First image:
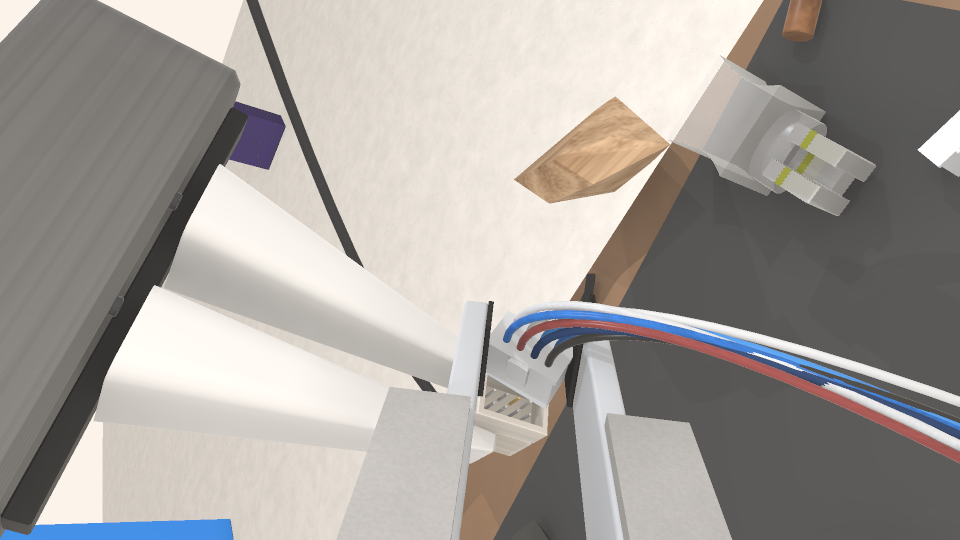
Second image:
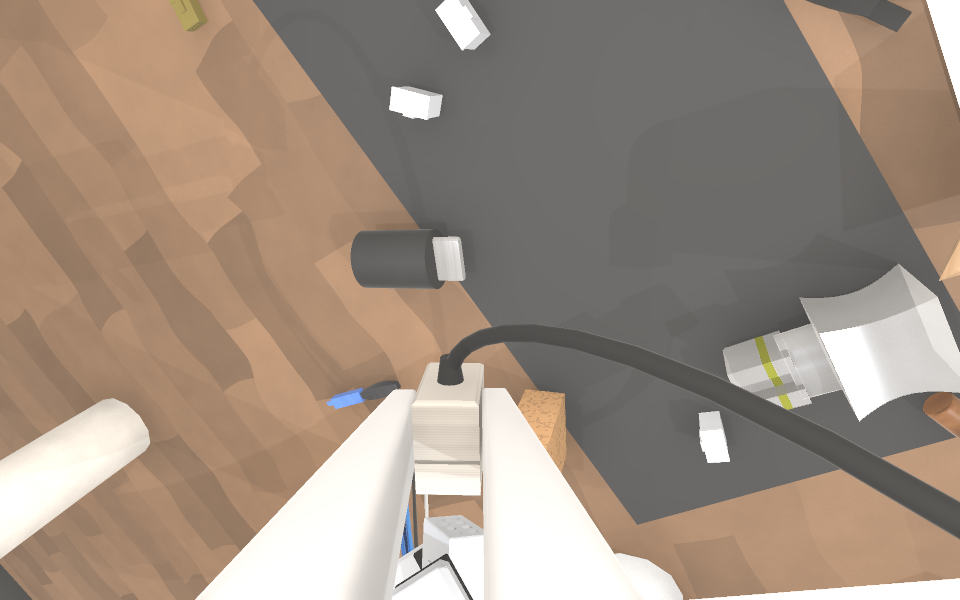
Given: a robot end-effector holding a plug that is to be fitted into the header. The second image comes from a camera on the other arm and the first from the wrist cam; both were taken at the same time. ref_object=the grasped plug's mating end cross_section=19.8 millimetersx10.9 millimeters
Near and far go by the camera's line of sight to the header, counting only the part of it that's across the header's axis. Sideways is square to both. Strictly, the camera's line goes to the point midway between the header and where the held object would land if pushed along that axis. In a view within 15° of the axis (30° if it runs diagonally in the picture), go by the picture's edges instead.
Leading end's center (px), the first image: (524, 376)
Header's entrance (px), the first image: (515, 400)
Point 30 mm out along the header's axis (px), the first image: (571, 363)
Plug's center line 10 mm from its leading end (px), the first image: (527, 360)
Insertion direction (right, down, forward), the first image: [-0.46, 0.48, 0.75]
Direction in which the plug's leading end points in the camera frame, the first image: [-0.05, 0.56, 0.83]
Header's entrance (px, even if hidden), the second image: (453, 466)
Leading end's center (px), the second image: (456, 525)
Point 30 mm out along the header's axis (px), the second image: (456, 563)
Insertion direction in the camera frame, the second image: [-0.02, -0.96, -0.26]
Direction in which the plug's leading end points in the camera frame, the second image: [0.03, -0.99, 0.17]
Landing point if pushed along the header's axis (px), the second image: (454, 478)
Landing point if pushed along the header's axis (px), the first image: (500, 393)
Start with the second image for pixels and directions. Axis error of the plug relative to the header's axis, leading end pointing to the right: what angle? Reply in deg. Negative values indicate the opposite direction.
4
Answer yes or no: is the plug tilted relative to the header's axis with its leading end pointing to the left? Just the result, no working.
No
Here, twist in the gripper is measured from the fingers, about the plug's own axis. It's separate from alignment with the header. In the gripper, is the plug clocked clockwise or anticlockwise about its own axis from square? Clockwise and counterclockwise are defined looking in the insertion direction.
Clockwise
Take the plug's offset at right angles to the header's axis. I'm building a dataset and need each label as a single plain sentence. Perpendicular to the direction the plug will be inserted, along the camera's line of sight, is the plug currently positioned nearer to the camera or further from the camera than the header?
It is positioned nearer to the camera.
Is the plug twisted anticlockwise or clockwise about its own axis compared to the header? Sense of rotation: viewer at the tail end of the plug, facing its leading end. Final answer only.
Clockwise
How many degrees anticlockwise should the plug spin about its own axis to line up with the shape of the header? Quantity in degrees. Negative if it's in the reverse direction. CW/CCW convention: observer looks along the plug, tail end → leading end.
26
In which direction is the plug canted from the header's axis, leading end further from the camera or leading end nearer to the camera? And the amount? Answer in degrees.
25° further
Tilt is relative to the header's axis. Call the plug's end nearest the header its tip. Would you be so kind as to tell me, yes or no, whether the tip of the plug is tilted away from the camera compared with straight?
Yes
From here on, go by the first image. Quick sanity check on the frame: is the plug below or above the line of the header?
Above
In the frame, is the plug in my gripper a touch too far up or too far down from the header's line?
up
